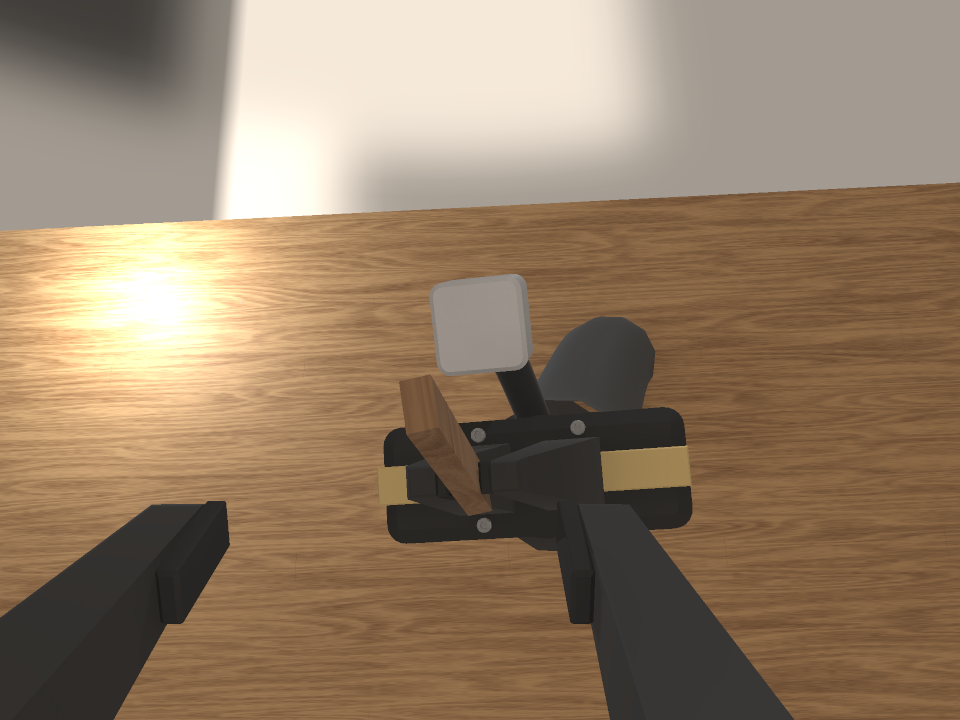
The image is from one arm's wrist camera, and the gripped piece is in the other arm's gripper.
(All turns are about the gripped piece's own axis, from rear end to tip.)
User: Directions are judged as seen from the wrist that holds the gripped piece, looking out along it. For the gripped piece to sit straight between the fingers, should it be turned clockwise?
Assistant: No

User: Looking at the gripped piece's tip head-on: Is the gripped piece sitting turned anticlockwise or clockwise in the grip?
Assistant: Anticlockwise
